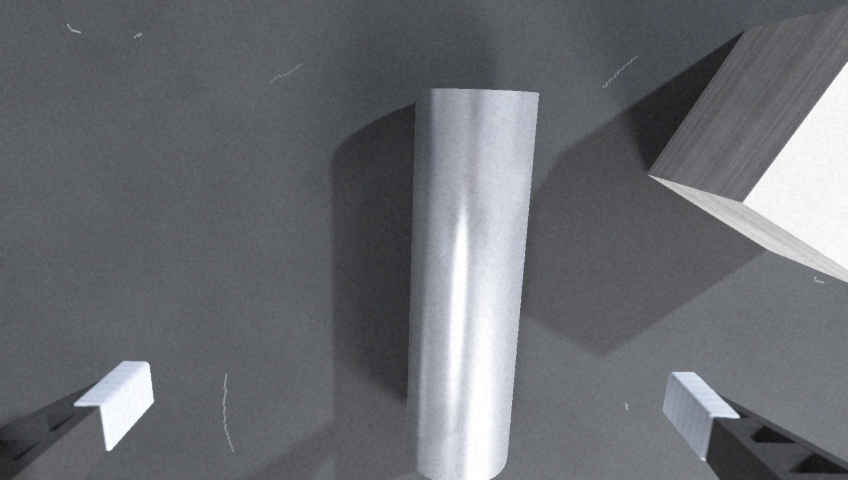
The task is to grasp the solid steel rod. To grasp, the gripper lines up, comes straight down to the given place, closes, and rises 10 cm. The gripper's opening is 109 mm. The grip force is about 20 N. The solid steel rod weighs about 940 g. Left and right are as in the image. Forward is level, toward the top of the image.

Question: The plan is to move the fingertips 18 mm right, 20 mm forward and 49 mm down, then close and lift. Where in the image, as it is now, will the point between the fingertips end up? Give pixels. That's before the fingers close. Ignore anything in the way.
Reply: (473, 237)

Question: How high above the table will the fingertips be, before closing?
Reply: 27 mm

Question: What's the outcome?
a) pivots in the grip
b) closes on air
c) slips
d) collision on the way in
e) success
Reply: c

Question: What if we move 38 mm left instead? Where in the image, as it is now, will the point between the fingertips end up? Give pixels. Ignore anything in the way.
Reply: (231, 388)

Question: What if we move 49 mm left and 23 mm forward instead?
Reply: (165, 286)

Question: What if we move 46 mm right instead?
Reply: (625, 385)

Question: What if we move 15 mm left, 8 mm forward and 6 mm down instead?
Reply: (343, 341)

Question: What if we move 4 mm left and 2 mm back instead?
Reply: (392, 393)

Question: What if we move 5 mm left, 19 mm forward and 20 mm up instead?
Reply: (377, 347)
